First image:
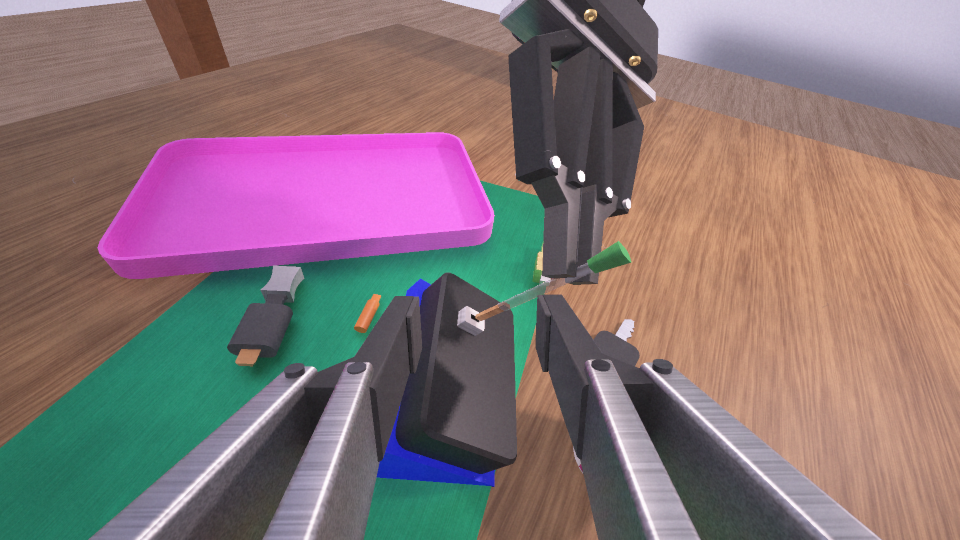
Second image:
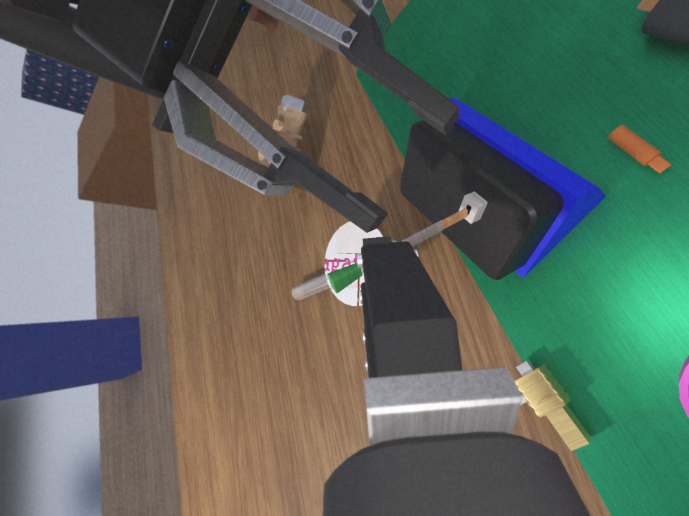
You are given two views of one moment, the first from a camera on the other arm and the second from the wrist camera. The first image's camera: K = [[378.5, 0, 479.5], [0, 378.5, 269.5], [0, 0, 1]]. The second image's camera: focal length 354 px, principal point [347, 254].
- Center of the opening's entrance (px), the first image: [475, 318]
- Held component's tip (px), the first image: [478, 318]
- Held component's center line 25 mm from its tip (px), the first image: [521, 298]
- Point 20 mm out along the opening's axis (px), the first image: [504, 298]
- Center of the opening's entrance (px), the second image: [468, 209]
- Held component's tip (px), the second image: [466, 212]
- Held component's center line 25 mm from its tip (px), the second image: [423, 235]
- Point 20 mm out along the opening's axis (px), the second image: [436, 224]
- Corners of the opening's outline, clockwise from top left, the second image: [467, 204], [471, 207], [468, 215], [464, 212]
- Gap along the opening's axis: 0.9 mm
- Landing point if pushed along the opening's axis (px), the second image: [467, 211]
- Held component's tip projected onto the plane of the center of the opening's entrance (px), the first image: [476, 318]

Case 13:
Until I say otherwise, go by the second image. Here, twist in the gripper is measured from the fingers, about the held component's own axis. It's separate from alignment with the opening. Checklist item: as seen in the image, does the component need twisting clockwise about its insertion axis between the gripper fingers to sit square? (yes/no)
No

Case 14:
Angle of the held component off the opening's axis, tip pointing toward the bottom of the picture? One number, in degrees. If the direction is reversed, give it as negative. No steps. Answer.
-3

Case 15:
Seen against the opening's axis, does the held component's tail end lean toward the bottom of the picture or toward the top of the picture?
Down

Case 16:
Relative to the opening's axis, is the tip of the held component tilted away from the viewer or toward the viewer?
Toward

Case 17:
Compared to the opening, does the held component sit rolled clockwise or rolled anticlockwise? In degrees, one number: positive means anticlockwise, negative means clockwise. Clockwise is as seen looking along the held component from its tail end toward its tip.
10

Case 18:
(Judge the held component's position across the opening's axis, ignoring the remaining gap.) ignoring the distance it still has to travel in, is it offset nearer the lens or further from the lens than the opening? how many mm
further from the lens, 0.8 mm
